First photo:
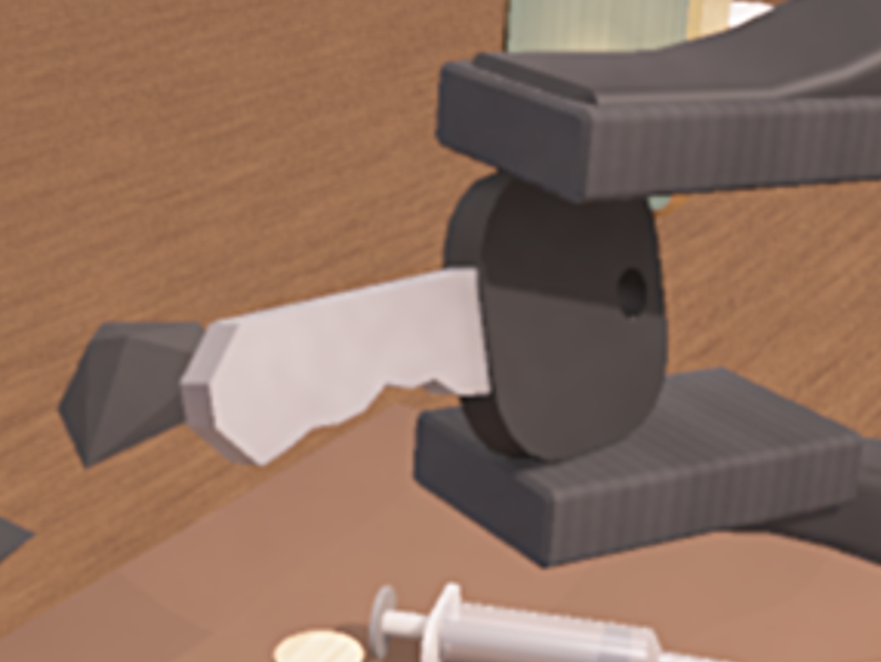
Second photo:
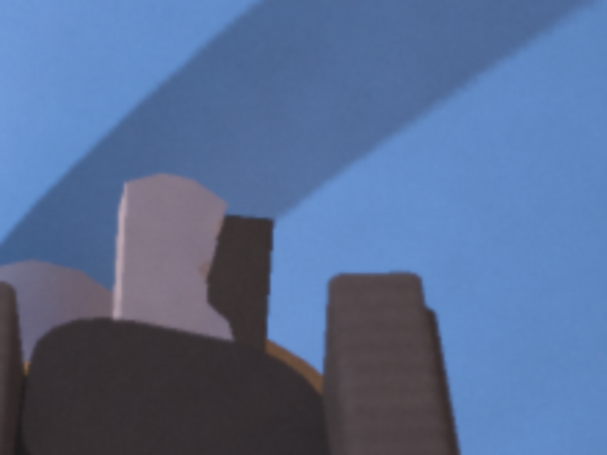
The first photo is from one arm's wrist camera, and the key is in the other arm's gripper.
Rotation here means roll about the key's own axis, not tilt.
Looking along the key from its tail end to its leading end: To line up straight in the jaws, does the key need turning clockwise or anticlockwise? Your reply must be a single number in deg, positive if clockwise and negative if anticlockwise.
-15
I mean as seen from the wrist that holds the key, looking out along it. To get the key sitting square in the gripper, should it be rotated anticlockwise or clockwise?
anticlockwise
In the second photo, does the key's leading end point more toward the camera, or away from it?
away
